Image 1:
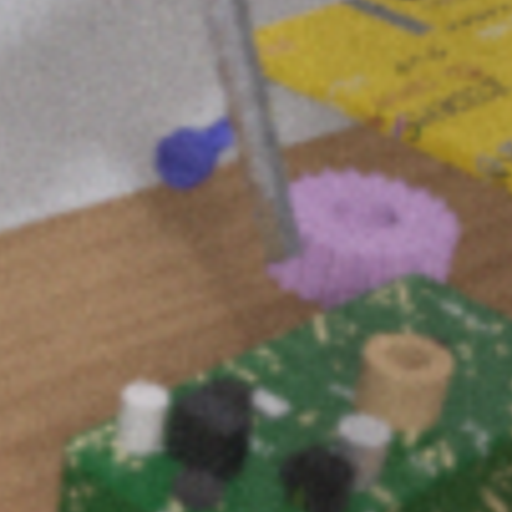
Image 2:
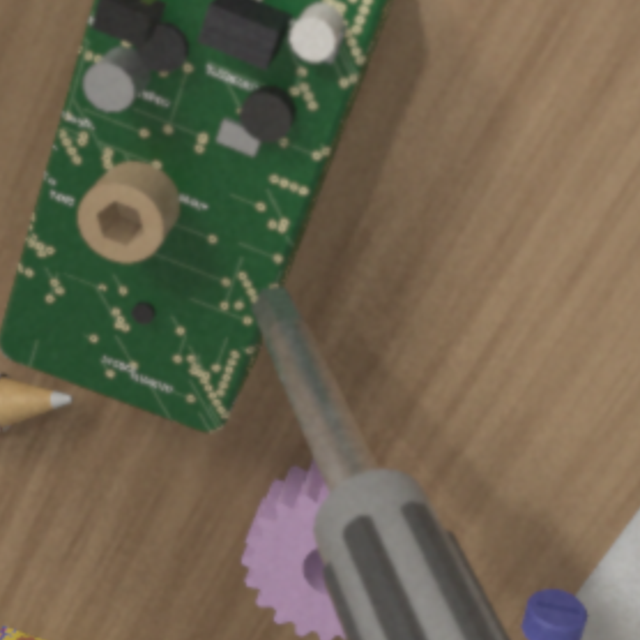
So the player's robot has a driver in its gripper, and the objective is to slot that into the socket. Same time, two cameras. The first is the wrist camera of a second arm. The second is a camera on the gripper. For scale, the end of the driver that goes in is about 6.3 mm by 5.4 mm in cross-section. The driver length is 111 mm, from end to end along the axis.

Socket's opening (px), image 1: (408, 356)
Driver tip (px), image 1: (284, 256)
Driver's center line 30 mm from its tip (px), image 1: (236, 60)
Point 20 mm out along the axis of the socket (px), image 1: (442, 231)
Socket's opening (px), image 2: (120, 223)
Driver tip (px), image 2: (272, 303)
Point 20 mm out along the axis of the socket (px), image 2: (70, 286)
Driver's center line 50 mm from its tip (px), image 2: (369, 514)
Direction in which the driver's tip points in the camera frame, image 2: [-0.39, -0.45, 0.80]
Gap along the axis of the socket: 4.6 mm
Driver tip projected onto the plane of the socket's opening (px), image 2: (280, 289)
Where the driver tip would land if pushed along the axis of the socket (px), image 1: (278, 283)
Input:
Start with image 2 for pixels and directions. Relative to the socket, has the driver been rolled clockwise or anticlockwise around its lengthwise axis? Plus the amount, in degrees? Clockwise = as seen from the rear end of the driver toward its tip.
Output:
Anticlockwise, 18°
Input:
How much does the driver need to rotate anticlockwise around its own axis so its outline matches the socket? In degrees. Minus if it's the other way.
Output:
-18
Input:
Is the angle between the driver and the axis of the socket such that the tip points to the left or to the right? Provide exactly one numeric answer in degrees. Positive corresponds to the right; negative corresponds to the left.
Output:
-25
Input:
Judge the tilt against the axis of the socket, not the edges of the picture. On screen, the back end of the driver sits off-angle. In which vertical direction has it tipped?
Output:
Down
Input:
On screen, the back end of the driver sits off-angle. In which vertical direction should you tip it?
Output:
Up
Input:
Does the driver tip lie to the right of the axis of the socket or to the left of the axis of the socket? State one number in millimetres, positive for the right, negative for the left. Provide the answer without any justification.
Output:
21.8
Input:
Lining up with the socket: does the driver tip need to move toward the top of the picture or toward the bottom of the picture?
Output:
Up
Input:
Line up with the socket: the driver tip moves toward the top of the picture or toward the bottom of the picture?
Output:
Up
